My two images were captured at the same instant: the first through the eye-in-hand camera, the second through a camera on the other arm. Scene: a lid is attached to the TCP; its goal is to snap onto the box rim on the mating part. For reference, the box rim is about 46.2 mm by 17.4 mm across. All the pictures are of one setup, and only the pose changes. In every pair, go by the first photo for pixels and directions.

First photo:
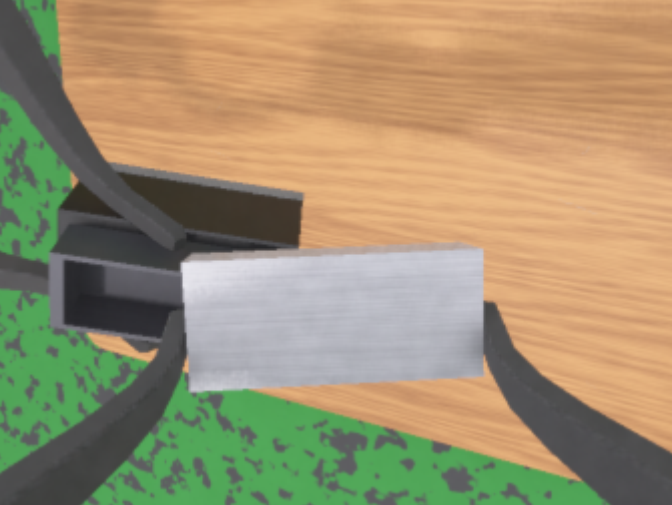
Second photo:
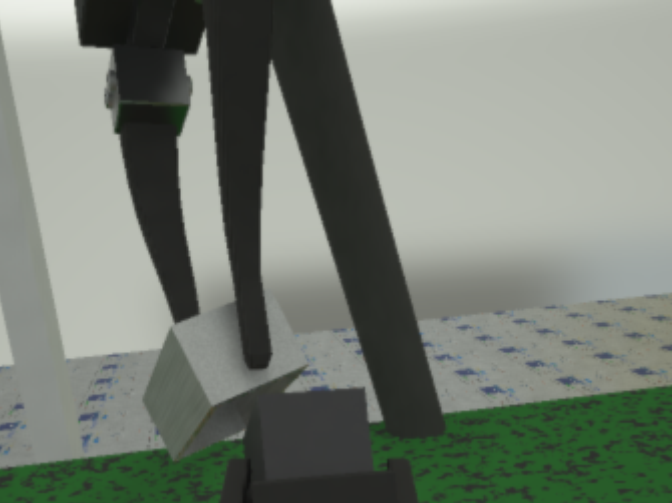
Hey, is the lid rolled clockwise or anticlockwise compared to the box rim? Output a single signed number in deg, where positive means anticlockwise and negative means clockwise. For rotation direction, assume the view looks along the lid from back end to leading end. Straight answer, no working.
11
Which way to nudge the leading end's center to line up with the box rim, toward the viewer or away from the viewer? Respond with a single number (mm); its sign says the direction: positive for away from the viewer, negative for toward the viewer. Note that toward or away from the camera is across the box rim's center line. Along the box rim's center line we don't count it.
10.8
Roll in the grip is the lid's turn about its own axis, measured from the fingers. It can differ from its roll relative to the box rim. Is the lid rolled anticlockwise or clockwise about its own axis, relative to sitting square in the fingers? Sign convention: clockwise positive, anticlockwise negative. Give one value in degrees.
-1
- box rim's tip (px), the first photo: [163, 307]
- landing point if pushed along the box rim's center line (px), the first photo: [328, 290]
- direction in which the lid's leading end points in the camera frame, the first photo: [-0.04, -0.15, 0.99]

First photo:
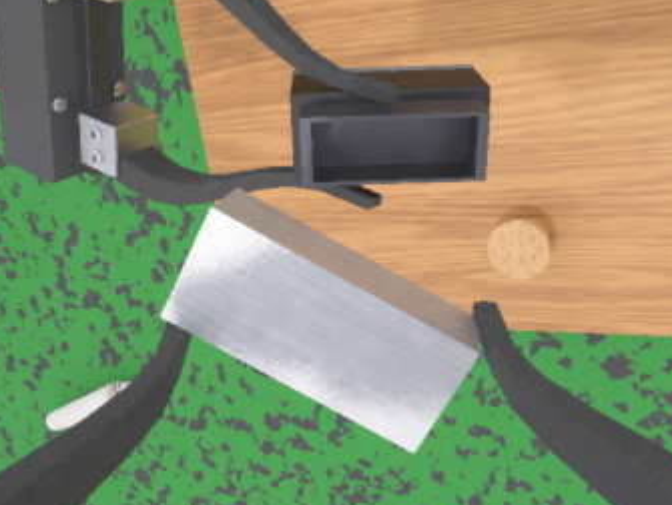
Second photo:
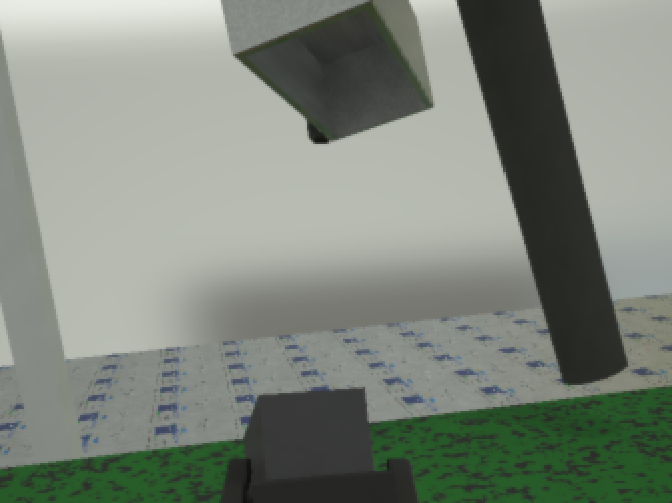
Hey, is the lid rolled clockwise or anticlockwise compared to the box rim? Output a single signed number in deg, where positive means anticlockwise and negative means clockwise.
-28
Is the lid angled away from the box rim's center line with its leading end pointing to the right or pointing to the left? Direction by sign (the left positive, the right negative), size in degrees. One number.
-7
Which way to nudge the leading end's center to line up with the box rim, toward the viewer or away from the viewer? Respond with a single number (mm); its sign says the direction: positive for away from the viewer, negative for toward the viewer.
-10.9
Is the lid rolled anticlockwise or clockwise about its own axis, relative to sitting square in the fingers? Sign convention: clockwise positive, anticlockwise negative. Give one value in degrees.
29
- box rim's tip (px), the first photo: [394, 150]
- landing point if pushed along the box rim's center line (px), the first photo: [328, 202]
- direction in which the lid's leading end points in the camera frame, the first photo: [0.16, -0.34, 0.93]

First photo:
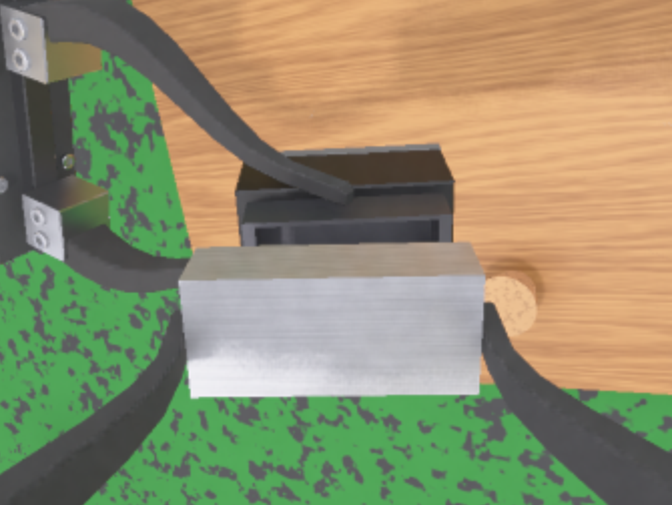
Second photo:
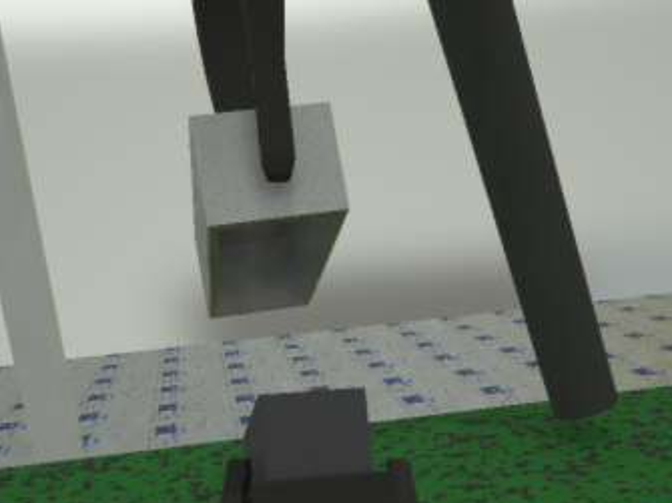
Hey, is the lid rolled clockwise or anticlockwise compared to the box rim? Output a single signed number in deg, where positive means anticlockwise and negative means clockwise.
-1
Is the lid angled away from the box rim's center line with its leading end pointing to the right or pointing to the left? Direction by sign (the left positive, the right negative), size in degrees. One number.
-1
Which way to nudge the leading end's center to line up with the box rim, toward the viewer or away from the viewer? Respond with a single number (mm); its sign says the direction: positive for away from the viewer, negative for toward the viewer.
2.9
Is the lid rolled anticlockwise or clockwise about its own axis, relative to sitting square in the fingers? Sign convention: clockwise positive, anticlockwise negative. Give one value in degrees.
0
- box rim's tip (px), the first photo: [347, 255]
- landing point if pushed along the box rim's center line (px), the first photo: [331, 244]
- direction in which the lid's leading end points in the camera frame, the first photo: [0.04, -0.39, 0.92]

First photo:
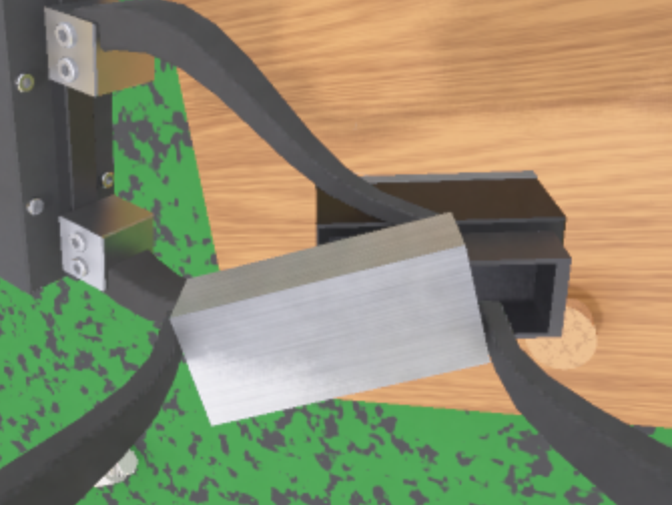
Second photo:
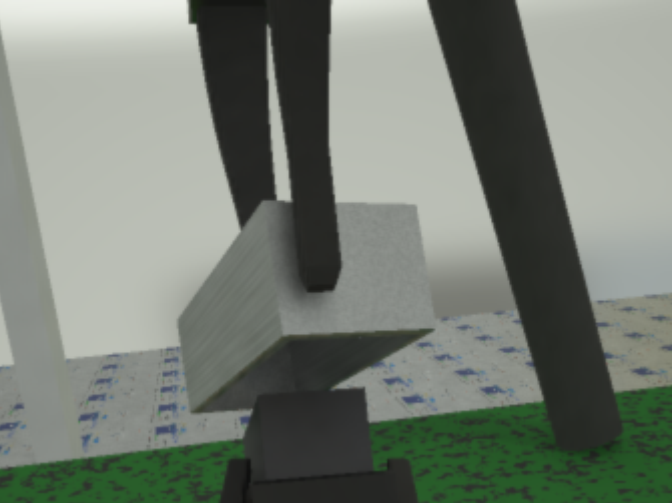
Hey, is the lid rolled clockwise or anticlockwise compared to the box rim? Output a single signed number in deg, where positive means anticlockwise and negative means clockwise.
14
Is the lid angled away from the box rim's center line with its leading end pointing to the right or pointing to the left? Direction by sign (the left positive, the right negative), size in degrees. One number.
-1
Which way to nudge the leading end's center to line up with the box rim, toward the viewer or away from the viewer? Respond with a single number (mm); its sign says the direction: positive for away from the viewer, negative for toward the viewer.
6.1
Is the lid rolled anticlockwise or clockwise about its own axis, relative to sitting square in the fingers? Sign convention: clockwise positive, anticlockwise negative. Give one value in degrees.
-14
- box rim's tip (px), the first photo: [448, 302]
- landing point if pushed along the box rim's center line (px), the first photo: [331, 293]
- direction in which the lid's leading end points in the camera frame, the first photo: [0.03, -0.42, 0.91]

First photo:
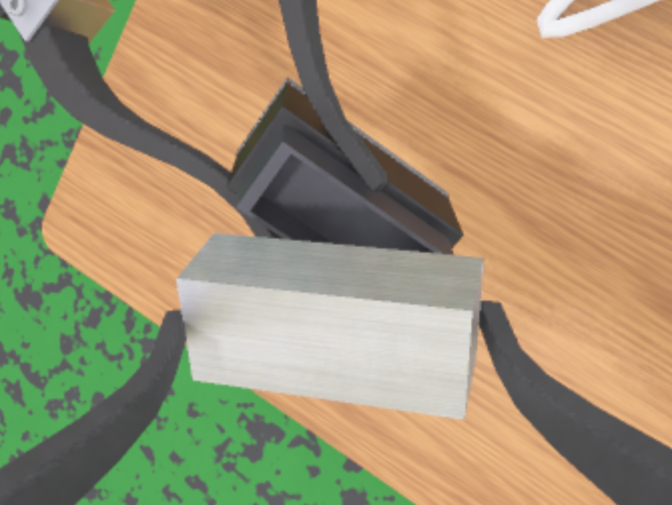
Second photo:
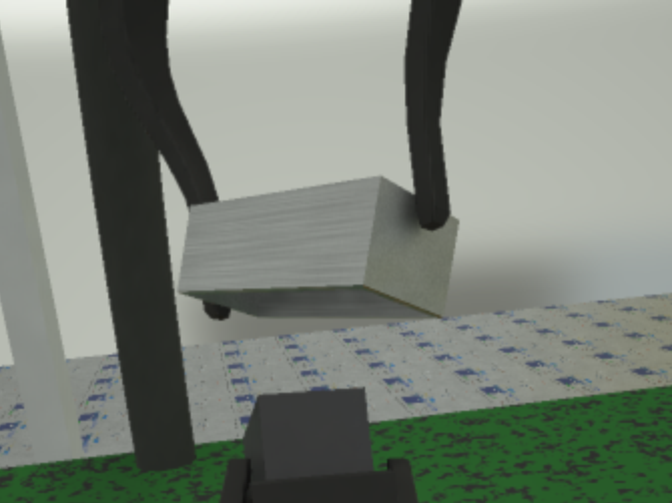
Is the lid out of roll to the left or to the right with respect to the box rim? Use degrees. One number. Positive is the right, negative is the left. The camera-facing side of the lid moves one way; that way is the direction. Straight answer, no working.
-37
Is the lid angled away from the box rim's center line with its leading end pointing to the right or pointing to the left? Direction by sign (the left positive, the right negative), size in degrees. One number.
-16
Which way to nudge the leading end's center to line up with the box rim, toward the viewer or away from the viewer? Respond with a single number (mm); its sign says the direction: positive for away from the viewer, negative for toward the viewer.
-3.3
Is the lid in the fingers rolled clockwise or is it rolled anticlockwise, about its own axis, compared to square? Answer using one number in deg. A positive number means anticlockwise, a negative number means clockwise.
1
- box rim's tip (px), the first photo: [348, 235]
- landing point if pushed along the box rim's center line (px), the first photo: [342, 250]
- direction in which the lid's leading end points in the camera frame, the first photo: [0.28, -0.53, 0.80]

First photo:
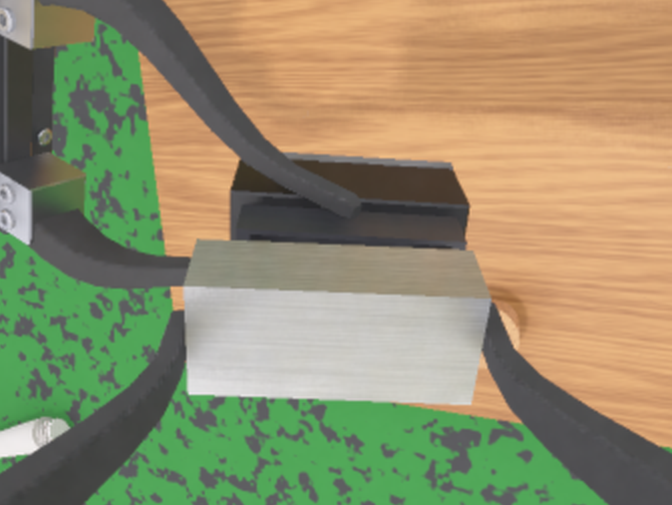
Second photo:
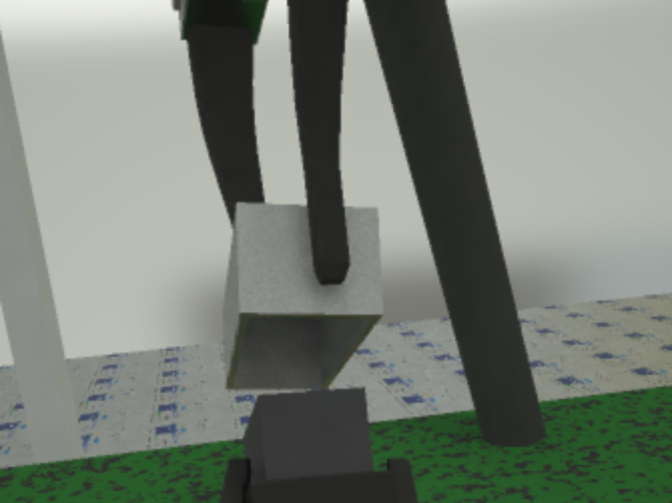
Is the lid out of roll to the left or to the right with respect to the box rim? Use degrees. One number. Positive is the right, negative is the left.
-1
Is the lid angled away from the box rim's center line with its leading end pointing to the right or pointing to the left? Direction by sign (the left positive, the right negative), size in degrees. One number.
0
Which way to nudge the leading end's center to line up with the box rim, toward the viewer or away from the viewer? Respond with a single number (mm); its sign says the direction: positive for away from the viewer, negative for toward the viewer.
0.5
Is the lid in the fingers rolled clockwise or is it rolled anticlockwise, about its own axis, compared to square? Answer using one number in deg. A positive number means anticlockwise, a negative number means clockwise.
-5
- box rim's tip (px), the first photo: [348, 275]
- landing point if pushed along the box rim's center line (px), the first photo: [331, 273]
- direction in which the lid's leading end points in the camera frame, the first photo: [0.00, -0.52, 0.85]
